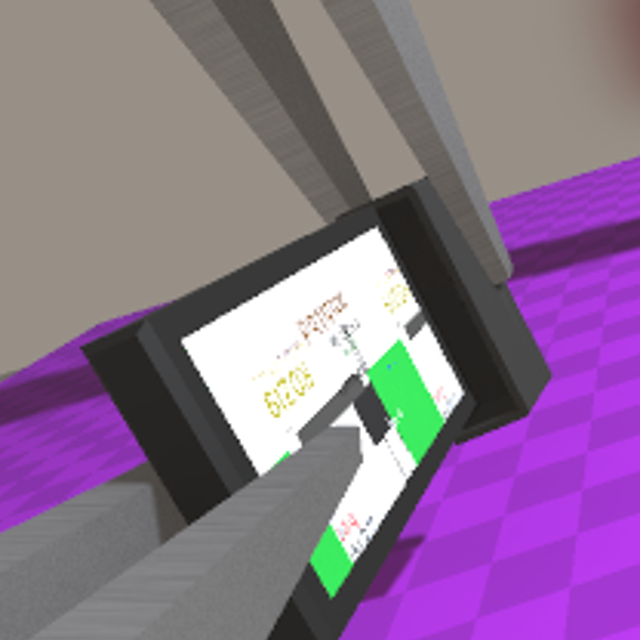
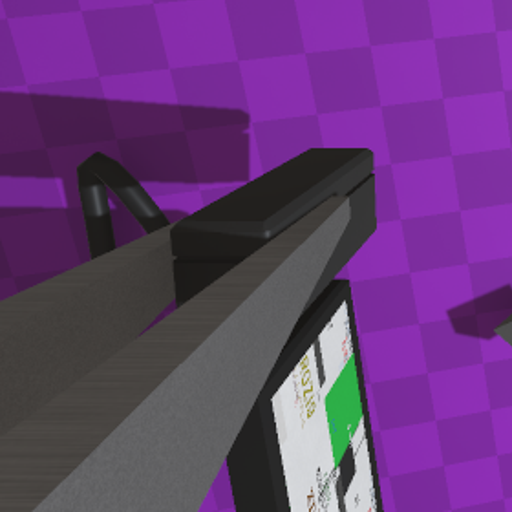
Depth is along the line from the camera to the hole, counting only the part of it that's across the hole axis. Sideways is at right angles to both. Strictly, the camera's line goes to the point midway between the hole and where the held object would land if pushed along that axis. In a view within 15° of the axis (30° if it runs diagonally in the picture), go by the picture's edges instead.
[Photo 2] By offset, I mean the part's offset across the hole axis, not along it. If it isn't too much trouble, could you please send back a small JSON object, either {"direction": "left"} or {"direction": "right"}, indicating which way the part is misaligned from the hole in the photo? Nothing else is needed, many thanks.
{"direction": "left"}
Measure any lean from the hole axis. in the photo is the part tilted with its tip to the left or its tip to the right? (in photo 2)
left
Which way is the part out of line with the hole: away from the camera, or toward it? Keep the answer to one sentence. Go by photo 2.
It is out of line toward the camera.
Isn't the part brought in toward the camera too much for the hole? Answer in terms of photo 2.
Yes
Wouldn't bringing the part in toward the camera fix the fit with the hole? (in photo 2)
No
